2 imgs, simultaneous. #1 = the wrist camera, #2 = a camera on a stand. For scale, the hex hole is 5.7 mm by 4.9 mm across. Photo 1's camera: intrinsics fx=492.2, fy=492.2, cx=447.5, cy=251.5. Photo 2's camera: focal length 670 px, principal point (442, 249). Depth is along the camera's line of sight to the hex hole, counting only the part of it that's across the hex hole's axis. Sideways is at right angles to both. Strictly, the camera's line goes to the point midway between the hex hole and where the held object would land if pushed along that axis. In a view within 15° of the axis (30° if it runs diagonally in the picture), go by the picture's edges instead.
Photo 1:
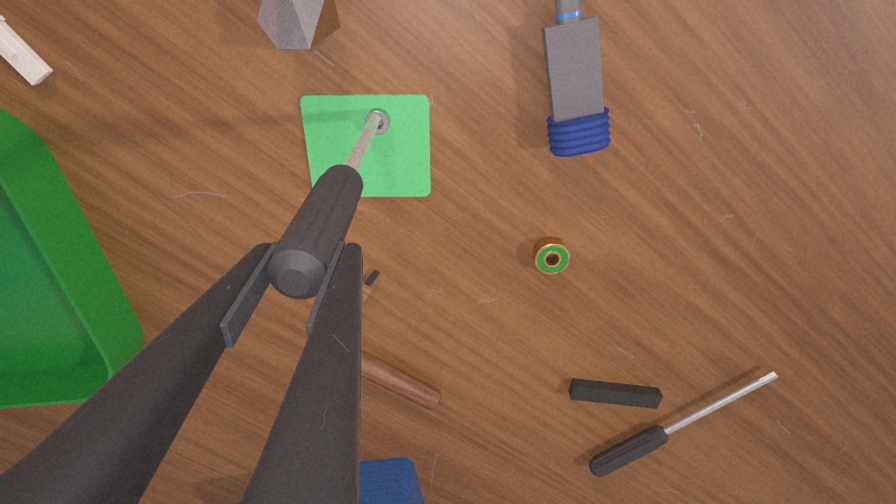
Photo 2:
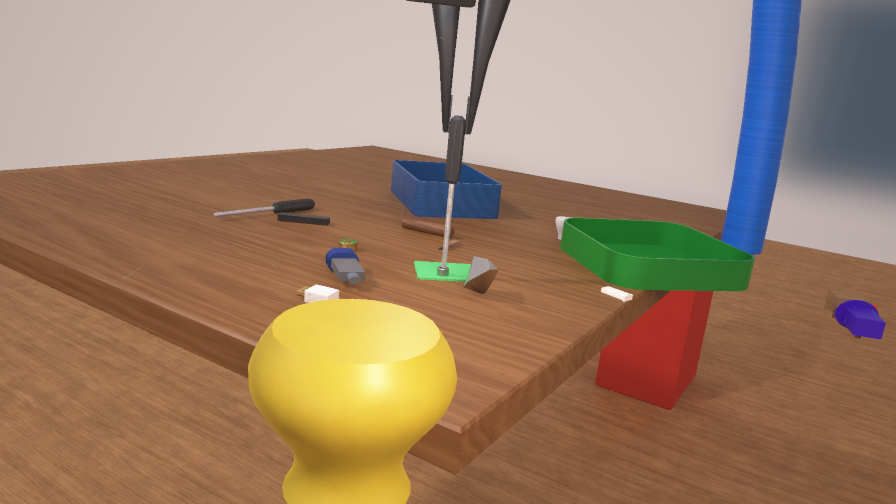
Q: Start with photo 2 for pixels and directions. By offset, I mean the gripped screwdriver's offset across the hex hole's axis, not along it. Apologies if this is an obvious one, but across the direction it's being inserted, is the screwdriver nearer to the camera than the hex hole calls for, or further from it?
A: nearer
